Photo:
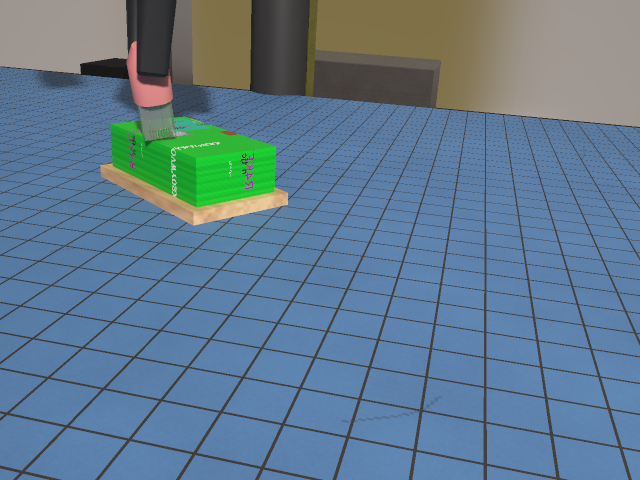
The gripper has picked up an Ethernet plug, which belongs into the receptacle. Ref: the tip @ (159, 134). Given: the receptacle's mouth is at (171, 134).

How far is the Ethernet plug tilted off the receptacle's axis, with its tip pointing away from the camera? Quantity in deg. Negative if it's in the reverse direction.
20
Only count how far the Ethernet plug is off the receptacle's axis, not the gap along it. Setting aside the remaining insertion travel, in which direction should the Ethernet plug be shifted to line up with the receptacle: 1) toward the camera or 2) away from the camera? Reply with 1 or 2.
2
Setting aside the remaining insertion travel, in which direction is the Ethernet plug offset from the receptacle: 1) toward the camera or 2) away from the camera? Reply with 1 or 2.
1
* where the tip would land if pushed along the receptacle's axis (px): (159, 139)
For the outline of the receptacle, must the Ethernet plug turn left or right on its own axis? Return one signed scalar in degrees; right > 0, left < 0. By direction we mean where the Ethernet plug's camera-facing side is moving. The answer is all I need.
20
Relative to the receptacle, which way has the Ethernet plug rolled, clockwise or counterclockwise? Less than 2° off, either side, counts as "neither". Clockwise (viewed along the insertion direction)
clockwise
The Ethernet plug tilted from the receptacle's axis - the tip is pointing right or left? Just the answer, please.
right
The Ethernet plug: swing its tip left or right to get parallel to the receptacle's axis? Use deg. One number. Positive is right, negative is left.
-6
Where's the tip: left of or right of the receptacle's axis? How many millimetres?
left, 4.7 mm
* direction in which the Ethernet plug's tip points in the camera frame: [-0.03, 0.74, 0.67]
